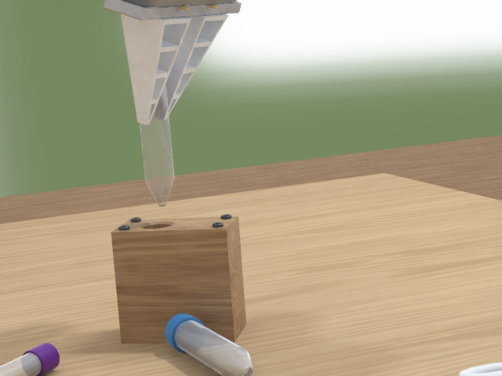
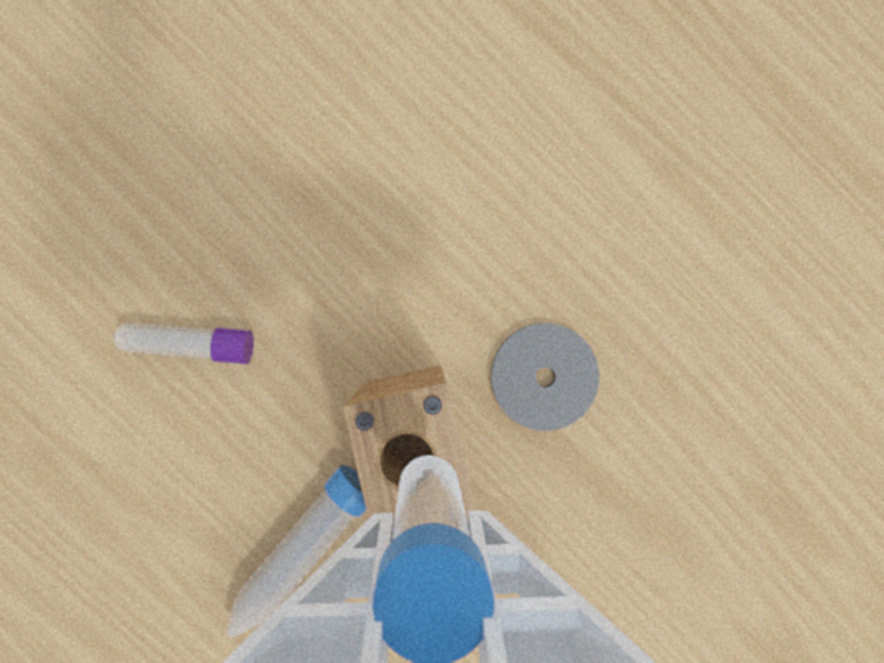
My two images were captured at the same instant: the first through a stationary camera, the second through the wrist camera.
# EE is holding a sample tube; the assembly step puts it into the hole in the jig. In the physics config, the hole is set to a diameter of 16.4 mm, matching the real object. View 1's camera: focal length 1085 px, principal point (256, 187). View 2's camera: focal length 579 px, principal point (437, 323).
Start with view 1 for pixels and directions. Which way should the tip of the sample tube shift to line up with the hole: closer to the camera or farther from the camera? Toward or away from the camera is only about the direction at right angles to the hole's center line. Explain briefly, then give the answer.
View 1: tip at (162, 205), hole at (156, 225)
View 2: tip at (428, 471), hole at (406, 461)
Let g be the gap along the axis, d the offset away from view 1's camera, and s the offset to the right in view 1
s ≈ 3.7 mm
In view 1 it looks 9.8 mm out along the axis: 0.98 g + 0.19 d = 9.8
In view 2 it looks 6.5 mm across the axis (right is positive): 0.8 d + 0.6 s = 6.5
Solving: g = 9.0 mm, d = 5.3 mm
So: closer

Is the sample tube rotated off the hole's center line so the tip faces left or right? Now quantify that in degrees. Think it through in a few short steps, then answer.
Tip at (162, 205)
30 mm back along its center line: (157, 149)
If it were straight, that would be at (157, 149)
The difference has a component of 0.5 px left
At about 1.93 px/mm, that's 0.5 / 1.93 = 0.3 mm
Its rear end leans asin(0.3 / 30) = 1° that way, so its tip points right
So: 1° right

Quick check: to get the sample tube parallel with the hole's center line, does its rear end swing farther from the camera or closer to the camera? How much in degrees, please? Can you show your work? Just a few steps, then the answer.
If it were straight, the sample tube would be seen about 80° from end-on
It's seen about 81° from end-on
Its rear end leans 81 - 80 = 1° farther from the camera, so its tip points closer to the camera
So: 1° closer

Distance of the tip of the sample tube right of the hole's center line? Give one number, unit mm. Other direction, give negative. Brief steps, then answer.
Tip at (162, 205), hole at (156, 225)
Gap along the axis ≈ 9.0 mm
Pushed straight in, it lands at (163, 222)
Its miss has a component of 7.0 px right
Scale that way ≈ 1.91 px/mm
Offset = 7.0 / 1.91 = 3.7 mm
So: 3.7
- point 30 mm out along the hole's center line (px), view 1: (152, 168)
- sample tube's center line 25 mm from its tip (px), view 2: (429, 498)
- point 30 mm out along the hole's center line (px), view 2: (402, 492)
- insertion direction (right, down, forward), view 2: [-0.02, -0.02, 1.00]
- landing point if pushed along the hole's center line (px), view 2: (428, 463)

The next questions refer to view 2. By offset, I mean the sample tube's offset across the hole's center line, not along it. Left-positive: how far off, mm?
-6.5 mm

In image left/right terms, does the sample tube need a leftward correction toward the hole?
Yes
